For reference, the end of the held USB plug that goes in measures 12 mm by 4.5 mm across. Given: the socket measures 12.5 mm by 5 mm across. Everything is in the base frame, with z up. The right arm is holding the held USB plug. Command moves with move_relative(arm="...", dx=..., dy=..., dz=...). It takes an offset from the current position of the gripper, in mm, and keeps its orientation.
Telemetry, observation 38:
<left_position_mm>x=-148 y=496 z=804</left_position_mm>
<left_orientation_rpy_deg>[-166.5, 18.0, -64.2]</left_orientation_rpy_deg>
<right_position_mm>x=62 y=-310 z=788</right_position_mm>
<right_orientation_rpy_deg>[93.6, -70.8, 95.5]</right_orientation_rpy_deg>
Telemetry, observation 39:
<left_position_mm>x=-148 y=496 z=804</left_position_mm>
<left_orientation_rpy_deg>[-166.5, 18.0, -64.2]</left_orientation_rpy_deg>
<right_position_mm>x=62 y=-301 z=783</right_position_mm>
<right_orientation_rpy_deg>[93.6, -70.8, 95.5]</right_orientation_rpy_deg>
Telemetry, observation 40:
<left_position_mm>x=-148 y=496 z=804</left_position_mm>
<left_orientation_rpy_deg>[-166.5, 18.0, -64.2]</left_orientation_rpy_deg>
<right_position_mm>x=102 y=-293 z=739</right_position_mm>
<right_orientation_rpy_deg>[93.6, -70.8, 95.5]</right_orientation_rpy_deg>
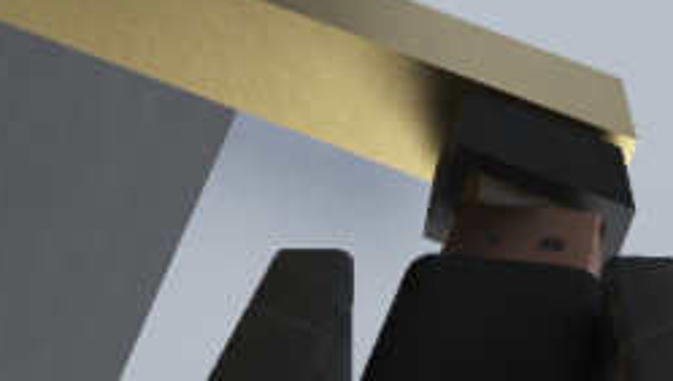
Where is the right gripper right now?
x=102 y=-293 z=739
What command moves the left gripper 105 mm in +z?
move_relative(arm="left", dx=0, dy=0, dz=105)
